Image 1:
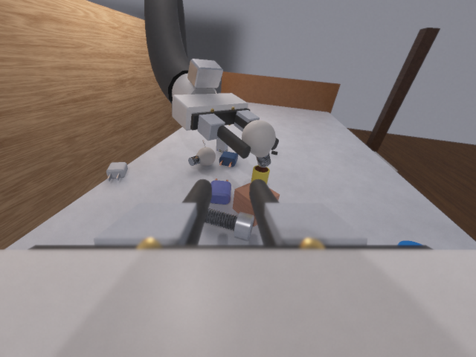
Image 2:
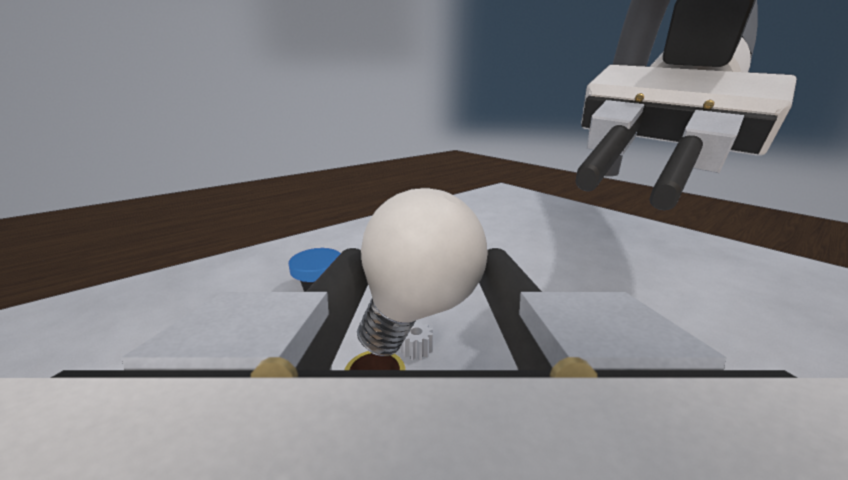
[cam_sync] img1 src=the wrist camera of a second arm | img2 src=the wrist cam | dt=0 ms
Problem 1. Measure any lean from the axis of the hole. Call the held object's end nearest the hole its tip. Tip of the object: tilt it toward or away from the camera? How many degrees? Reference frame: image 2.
Toward, 9°

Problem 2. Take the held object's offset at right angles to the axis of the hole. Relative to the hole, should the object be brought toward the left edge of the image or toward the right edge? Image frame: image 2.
It should be brought toward the left edge.

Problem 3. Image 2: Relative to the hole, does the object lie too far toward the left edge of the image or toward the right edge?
It lies too far toward the right edge.

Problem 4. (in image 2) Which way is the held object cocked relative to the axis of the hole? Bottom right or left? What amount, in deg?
left, 23 degrees

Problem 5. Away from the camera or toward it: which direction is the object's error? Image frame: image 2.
Away from the camera.
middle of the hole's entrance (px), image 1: [261, 168]
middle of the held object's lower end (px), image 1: [264, 163]
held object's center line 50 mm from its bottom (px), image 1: [256, 129]
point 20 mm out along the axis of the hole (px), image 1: [264, 155]
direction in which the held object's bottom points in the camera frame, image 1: [0.29, 0.70, 0.65]
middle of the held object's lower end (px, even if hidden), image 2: [378, 338]
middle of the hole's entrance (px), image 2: [374, 370]
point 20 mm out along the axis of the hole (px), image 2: [371, 323]
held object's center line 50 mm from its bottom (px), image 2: [439, 221]
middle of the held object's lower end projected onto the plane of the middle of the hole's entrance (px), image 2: [380, 361]
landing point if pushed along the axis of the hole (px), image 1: [263, 170]
